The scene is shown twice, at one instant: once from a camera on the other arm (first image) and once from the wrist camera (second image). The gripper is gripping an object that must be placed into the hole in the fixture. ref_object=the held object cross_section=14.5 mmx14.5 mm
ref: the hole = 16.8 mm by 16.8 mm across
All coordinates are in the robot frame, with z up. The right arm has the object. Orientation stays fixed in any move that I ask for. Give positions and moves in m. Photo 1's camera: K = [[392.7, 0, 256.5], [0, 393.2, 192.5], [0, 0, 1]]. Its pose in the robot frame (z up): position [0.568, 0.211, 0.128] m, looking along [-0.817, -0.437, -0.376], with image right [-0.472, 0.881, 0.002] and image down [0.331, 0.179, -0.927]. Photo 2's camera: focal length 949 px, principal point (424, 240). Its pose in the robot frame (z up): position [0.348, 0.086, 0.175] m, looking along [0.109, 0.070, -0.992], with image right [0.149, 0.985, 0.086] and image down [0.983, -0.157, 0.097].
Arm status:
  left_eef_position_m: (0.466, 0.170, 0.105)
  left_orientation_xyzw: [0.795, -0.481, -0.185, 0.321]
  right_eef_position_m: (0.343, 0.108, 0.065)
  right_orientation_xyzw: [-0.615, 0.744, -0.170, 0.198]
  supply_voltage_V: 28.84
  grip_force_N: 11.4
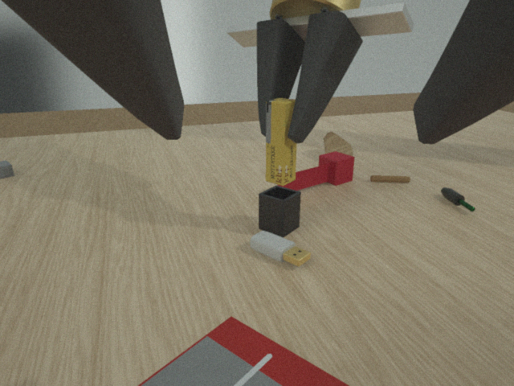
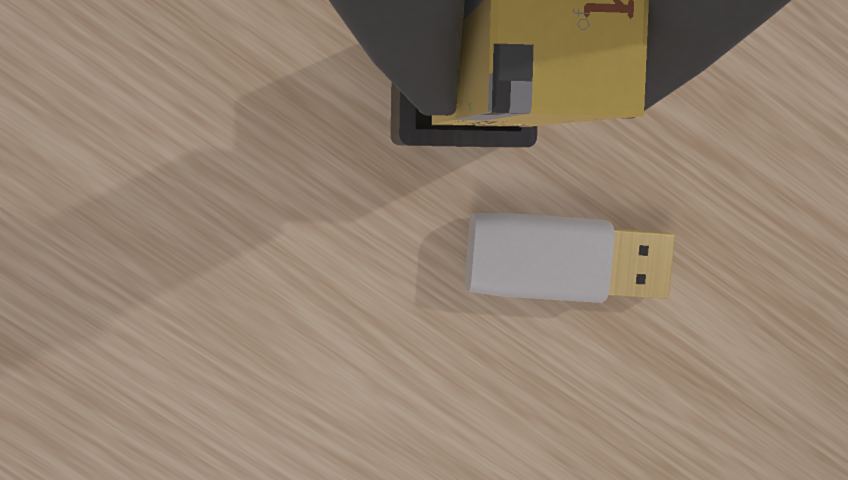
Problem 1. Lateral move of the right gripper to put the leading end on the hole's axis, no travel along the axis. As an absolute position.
(0.342, 0.108, 0.065)
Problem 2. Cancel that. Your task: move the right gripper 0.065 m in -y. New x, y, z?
(0.343, 0.043, 0.065)
